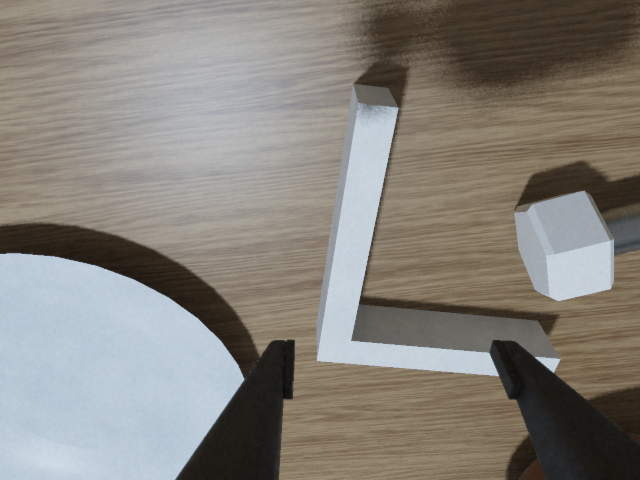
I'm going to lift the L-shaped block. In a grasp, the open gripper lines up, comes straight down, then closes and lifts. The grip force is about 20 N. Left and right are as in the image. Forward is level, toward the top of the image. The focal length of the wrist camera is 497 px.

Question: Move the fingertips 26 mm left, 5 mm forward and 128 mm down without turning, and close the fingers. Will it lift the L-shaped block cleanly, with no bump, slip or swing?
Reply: No

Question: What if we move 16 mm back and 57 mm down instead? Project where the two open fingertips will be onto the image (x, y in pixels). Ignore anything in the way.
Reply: [301, 273] and [438, 273]

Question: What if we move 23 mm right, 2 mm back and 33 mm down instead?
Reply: [366, 278] and [526, 278]

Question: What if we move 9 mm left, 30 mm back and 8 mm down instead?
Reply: [269, 399] and [437, 399]

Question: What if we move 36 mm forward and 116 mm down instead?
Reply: [301, 97] and [424, 98]

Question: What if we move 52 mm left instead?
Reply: [102, 346] and [299, 347]

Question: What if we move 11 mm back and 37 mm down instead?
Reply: [299, 296] and [451, 296]

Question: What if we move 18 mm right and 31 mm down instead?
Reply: [353, 279] and [516, 280]
